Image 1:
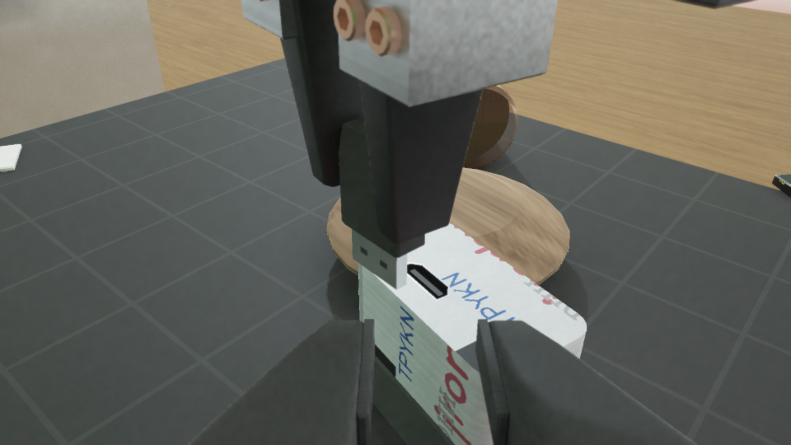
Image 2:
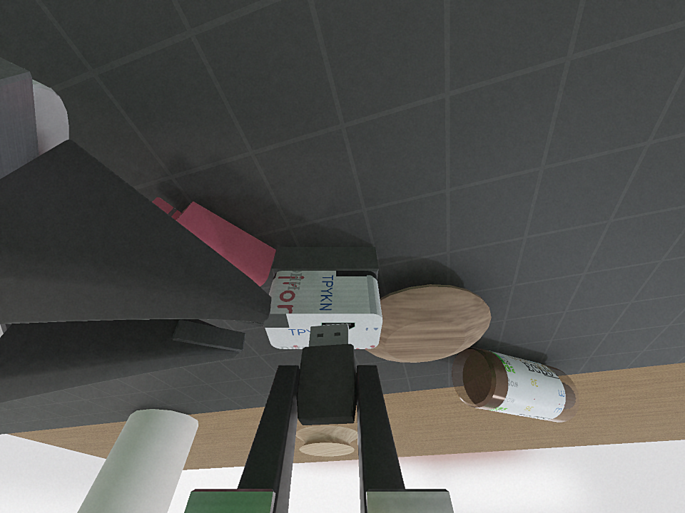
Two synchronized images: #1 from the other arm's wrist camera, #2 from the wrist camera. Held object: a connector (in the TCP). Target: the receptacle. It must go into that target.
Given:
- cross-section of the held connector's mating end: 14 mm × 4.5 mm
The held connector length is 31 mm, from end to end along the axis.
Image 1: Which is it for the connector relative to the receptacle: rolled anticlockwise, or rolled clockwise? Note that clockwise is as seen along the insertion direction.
Anticlockwise

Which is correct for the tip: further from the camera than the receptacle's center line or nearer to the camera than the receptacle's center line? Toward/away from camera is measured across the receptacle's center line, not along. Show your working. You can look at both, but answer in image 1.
Image 1: tip at (382,270), receptacle at (426,279)
Image 2: tip at (330,327), receptacle at (338,325)
Let g be the gap along the axis, d the offset away from image 1's camera, and s the offset to the right in image 1
s ≈ -9.7 mm
In image 1 it looks 1.3 mm out along the axis: 0.79 g + 0.61 d + 0.03 s = 1.3
In image 2 it looks -3.0 mm across the axis (right is positive): 0.82 d - 0.57 s = -3.0
Solving: g = 10.0 mm, d = -10.4 mm
Answer: Nearer
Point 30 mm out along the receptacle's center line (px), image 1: (431,161)
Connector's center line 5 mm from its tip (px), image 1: (382,250)
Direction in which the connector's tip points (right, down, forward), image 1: [-0.01, 0.85, 0.52]
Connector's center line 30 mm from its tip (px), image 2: (326,417)
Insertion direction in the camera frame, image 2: [0.00, -0.67, 0.75]
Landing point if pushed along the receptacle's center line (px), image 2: (331,306)
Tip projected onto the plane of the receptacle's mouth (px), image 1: (382,307)

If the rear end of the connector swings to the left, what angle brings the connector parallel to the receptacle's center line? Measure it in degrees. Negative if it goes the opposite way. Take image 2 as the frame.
0
